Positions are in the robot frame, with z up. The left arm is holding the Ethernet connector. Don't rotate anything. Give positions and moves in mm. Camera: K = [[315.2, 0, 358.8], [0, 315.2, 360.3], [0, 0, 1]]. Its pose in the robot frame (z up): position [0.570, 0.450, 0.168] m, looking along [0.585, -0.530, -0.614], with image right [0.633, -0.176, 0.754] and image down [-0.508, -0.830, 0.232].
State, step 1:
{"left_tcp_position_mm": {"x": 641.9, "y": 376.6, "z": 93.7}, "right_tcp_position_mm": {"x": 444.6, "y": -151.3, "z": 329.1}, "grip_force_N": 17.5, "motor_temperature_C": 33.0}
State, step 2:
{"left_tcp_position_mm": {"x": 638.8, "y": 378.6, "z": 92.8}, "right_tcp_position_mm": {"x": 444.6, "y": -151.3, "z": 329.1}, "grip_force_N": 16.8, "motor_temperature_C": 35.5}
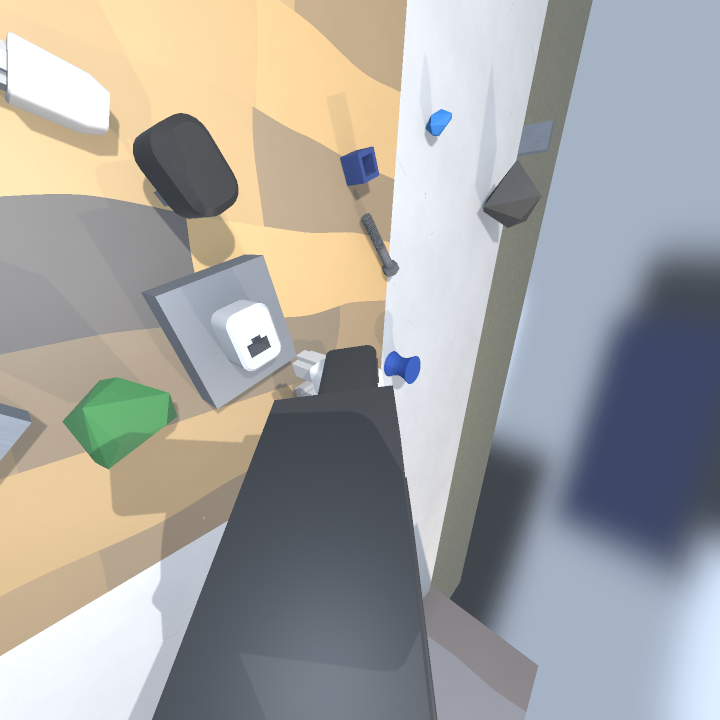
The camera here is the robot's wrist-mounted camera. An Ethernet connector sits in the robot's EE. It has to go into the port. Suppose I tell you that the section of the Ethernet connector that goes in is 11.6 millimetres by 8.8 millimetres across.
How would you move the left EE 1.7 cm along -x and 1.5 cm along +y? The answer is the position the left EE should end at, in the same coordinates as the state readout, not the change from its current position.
{"x": 621.8, "y": 393.6, "z": 92.8}
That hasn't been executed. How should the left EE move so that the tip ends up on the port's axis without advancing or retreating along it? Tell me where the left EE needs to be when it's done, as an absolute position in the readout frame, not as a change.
{"x": 637.1, "y": 380.6, "z": 92.8}
